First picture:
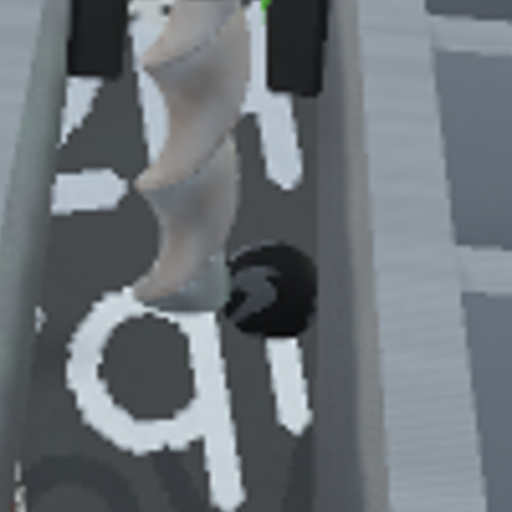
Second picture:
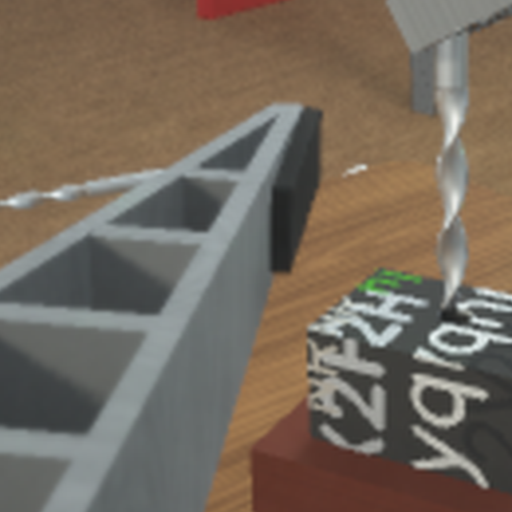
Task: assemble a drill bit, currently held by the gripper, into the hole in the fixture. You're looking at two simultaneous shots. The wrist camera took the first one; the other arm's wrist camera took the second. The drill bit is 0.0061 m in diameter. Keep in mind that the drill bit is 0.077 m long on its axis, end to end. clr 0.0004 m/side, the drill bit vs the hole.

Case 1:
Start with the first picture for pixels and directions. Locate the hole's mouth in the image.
[271, 290]

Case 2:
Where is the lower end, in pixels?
[179, 294]

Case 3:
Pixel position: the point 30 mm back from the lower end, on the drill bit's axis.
[194, 67]

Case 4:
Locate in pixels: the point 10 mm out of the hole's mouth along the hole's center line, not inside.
[280, 224]

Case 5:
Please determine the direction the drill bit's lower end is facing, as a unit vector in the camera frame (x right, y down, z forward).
[0.02, 0.58, 0.81]

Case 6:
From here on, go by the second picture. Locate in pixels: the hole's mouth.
[455, 316]

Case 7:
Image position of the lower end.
[451, 303]

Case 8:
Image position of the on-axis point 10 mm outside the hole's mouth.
[455, 269]

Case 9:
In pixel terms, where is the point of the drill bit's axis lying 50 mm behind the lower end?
[451, 46]

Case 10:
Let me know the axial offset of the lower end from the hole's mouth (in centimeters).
0.6 cm

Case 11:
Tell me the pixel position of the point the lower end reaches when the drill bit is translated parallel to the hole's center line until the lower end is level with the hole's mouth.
[451, 332]

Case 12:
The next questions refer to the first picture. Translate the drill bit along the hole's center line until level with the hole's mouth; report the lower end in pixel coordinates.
[176, 332]

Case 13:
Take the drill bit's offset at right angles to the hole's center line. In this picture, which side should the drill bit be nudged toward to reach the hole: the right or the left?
It should be nudged toward the right.

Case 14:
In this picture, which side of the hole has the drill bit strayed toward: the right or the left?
It has strayed toward the left.

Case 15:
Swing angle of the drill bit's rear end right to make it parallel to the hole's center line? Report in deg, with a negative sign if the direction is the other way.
0

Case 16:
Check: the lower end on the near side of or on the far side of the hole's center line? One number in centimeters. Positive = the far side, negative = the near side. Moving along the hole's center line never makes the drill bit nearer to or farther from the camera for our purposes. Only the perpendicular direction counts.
-0.4

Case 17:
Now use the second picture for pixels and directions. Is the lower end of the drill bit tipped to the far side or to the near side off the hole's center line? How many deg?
0°

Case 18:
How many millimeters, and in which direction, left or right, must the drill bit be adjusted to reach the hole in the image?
1 mm, right

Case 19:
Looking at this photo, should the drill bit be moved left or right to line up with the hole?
It should be moved right.
